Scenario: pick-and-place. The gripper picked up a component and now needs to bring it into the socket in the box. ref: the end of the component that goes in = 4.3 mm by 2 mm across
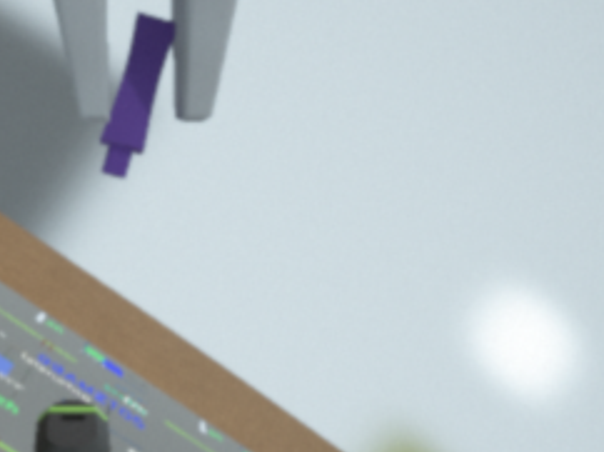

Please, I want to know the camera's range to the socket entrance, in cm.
11.5 cm
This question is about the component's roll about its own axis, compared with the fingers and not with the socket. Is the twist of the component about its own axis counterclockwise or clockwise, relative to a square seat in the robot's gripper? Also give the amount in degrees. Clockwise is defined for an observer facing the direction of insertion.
Hard to tell from this view: somewhere between 26.0° clockwise and 19.0° counterclockwise. A closer look or another angle would help.
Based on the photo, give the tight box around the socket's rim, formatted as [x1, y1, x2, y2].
[60, 414, 86, 420]
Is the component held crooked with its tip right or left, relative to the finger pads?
left
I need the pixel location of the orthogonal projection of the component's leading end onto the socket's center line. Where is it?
(72, 175)
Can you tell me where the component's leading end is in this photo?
(113, 175)
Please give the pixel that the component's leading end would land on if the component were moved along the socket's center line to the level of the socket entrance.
(108, 416)
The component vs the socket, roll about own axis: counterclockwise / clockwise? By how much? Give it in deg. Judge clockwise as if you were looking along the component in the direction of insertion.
Unclear from this view: somewhere between 27.0° clockwise and 18.0° counterclockwise. I'd look again from closer, or from another side.
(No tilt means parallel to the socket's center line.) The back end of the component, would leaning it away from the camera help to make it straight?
No
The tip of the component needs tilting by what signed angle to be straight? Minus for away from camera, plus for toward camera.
-12.8°
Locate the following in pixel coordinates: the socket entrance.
(73, 417)
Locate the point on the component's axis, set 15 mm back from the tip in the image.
(137, 91)
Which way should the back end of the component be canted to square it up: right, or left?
It should be canted left.
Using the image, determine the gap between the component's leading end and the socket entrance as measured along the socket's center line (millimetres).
44.5
